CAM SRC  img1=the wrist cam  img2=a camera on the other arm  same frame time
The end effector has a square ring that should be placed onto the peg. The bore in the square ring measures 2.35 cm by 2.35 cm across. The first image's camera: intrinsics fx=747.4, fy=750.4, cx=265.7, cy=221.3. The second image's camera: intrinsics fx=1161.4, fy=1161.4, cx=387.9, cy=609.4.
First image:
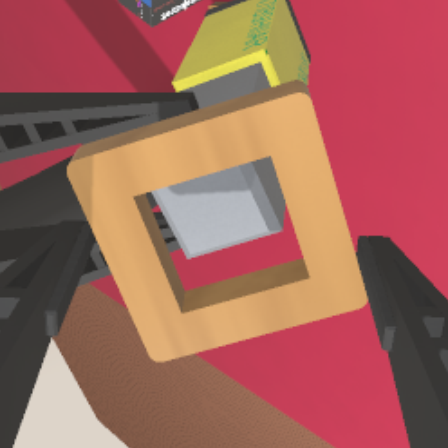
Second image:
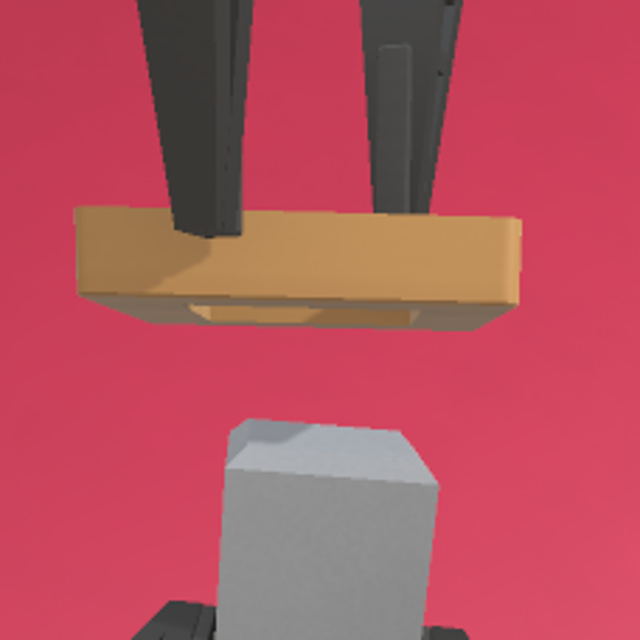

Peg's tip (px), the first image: (211, 207)
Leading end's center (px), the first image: (225, 218)
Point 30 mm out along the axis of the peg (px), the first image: (185, 303)
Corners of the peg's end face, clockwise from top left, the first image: (152, 184), (234, 157), (269, 231), (190, 254)
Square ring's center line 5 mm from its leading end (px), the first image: (224, 231)
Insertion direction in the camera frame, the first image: [0.08, -0.53, 0.85]
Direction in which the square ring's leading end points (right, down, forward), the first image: [-0.02, -0.43, 0.90]
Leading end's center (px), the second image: (306, 316)
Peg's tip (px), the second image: (329, 437)
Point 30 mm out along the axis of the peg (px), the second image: (354, 137)
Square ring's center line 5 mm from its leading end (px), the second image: (307, 268)
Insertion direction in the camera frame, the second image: [-0.10, 0.95, 0.30]
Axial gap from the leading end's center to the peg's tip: 12.0 mm
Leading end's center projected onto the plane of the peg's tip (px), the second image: (298, 426)
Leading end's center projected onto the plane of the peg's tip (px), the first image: (233, 185)
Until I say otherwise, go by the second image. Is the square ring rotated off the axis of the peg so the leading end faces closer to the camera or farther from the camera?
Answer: Closer
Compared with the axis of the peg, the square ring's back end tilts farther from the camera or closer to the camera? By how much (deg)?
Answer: 8° farther
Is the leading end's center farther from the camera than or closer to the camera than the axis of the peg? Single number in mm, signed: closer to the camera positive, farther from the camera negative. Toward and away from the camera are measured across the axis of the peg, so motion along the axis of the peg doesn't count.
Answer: -5.7
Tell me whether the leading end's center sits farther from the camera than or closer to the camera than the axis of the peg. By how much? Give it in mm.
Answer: 5.7 mm farther
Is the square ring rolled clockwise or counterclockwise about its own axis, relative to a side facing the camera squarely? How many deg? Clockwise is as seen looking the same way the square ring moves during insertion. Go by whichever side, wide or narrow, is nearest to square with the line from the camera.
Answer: 2° clockwise
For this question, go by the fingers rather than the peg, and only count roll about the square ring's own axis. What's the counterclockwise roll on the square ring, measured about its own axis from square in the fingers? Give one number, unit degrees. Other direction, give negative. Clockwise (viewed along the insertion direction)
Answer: 21
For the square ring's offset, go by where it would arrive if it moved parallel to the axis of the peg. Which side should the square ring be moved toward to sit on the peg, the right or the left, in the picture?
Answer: right
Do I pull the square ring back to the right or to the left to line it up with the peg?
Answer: right
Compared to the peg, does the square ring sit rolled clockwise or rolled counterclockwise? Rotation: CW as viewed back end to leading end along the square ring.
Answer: Clockwise
